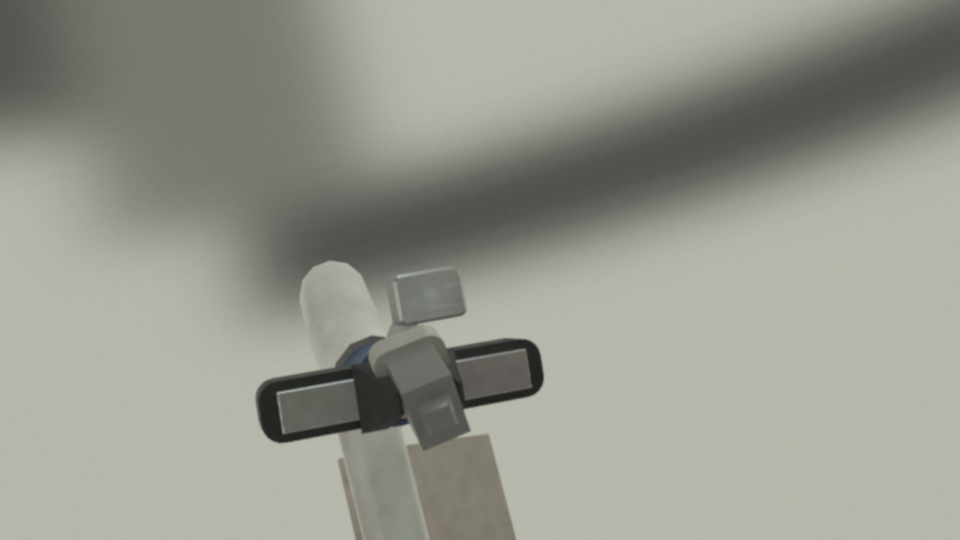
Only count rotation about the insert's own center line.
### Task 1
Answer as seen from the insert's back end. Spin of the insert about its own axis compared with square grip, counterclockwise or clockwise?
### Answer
Clockwise
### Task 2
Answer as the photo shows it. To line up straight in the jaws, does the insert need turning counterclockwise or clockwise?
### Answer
Clockwise
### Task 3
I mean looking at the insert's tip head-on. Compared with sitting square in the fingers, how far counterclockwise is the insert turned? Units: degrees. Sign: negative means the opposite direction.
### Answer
+14
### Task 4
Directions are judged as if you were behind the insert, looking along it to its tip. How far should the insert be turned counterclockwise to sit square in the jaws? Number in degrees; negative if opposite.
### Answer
+14
